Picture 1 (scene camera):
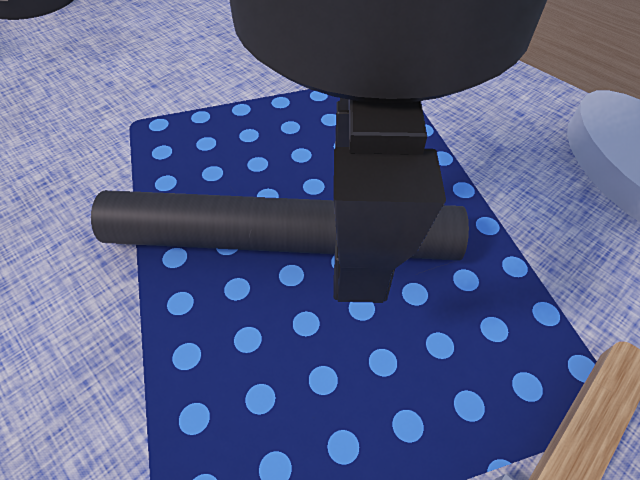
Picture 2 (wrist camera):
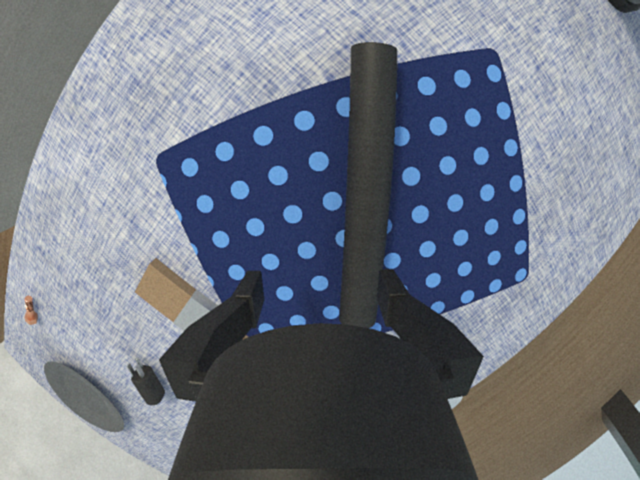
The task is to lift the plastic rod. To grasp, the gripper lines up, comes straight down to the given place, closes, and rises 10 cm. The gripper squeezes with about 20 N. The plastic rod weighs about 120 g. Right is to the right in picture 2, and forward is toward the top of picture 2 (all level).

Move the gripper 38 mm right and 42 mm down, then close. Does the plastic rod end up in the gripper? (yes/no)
no
